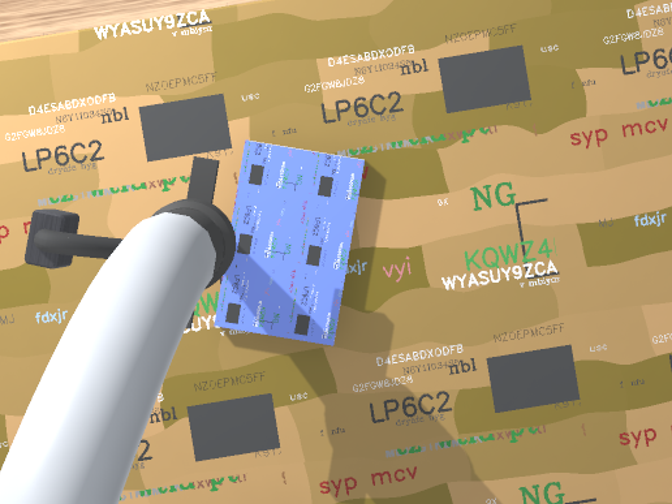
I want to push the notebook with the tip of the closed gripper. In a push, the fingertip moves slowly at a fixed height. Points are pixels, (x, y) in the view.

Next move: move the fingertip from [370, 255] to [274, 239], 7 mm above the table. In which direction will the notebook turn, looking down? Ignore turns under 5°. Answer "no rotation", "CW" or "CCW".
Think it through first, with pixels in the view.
In the view, it goes mostly left.
The center of mass is at [289, 242].
The push's line passes through the center of mass.
Pushing left, through the center of mass, slides it with almost no turn.
Answer: no rotation
